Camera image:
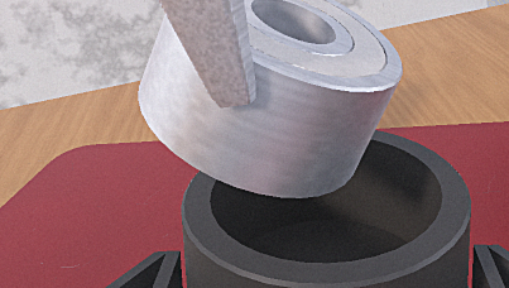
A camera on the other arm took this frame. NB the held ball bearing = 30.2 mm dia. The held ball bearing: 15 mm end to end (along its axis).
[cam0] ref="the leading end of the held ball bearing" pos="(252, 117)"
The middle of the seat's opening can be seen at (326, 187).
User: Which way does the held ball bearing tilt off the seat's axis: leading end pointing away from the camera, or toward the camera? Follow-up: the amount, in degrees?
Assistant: 7 degrees away
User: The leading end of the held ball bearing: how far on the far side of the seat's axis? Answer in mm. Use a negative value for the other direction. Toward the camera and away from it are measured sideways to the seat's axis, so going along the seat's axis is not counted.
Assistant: 2.5
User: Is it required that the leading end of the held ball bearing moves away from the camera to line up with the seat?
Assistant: No
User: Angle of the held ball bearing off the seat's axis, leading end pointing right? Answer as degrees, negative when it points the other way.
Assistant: -23
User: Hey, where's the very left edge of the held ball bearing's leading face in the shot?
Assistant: (140, 82)
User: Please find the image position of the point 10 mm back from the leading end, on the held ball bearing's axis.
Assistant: (279, 53)
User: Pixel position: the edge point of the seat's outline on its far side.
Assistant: (319, 135)
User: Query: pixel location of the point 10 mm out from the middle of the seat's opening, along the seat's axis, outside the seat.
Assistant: (325, 118)
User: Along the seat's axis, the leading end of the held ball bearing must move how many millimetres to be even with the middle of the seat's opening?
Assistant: 9.4 mm
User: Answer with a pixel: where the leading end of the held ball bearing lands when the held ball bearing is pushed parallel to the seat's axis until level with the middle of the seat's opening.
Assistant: (255, 181)
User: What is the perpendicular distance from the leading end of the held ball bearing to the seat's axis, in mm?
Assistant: 9.8
